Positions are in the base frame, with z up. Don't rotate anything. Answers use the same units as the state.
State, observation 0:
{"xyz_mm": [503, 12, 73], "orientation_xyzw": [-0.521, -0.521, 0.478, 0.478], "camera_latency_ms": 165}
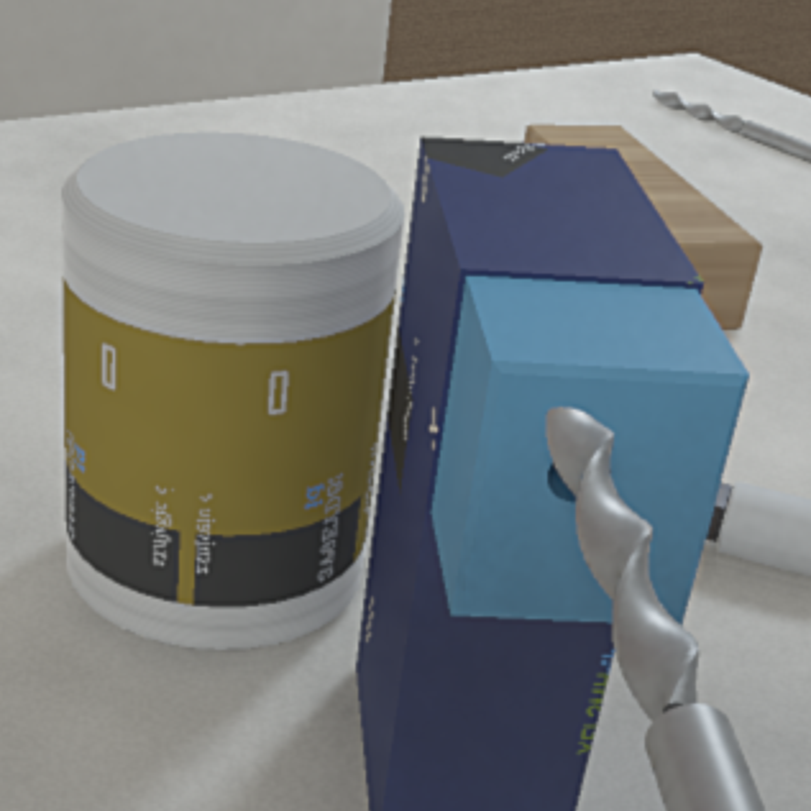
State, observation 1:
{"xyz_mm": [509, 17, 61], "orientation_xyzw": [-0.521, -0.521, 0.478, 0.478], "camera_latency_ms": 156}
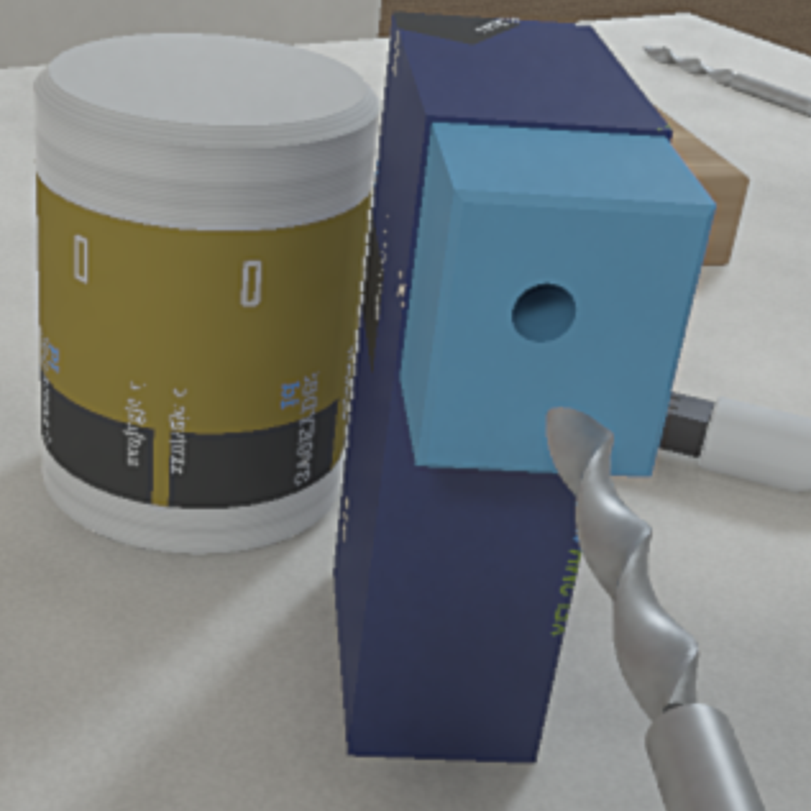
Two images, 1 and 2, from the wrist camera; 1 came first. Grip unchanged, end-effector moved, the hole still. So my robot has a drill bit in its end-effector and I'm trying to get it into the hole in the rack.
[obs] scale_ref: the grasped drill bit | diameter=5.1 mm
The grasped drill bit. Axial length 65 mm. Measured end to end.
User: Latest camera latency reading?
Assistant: 156 ms
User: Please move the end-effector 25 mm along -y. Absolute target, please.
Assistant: [509, -8, 61]
